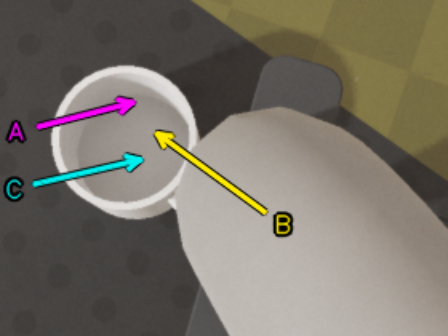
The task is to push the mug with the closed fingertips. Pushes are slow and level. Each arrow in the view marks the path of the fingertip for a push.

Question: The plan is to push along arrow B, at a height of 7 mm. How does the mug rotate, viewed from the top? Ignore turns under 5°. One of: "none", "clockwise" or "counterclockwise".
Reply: counterclockwise
